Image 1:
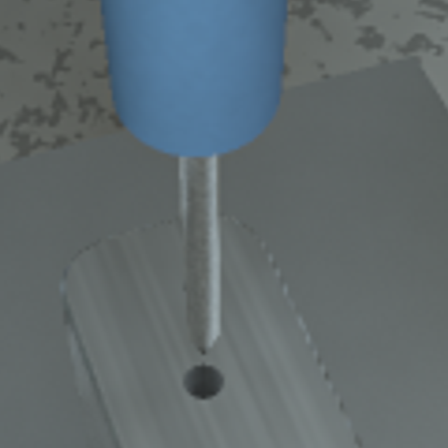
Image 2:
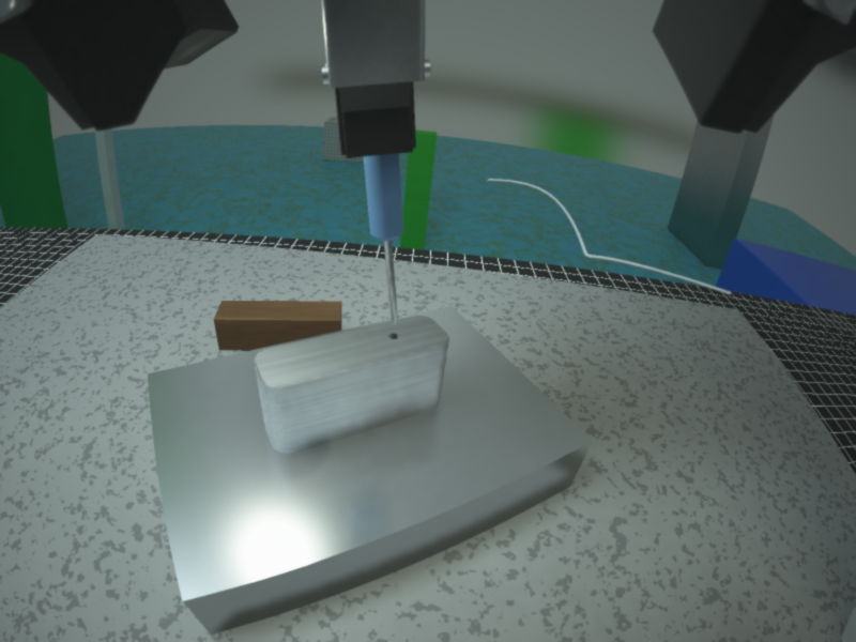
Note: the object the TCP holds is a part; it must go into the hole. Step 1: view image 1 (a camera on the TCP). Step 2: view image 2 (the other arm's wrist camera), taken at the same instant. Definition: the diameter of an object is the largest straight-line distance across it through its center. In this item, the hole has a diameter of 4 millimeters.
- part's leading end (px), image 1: [203, 353]
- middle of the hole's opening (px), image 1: [203, 381]
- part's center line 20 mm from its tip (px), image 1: [200, 241]
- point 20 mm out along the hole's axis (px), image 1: [201, 252]
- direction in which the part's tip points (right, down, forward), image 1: [0.00, 0.38, 0.93]
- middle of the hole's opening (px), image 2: [393, 336]
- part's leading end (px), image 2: [395, 326]
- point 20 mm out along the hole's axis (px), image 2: [397, 291]
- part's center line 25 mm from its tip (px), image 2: [390, 268]
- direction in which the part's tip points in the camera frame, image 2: [0.03, 0.82, 0.57]
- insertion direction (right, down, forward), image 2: [-0.10, 0.83, 0.55]
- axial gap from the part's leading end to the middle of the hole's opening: 4.6 mm
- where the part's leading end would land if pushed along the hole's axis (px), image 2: [394, 336]
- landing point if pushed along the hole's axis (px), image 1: [203, 379]
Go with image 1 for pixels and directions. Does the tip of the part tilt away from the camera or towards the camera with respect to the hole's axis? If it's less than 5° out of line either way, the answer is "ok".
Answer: away
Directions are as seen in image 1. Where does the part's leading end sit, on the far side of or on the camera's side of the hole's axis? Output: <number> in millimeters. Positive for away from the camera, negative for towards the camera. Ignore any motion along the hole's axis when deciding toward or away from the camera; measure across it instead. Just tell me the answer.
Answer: 0.2
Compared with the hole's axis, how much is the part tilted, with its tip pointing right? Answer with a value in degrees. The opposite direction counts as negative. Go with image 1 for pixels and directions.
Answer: 0
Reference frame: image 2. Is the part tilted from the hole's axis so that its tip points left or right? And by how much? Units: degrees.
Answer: 8° right
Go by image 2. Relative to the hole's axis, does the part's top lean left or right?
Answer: left
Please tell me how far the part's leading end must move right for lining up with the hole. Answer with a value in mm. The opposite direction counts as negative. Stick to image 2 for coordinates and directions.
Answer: -0.2
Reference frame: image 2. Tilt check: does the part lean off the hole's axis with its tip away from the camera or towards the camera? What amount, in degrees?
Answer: 1° away
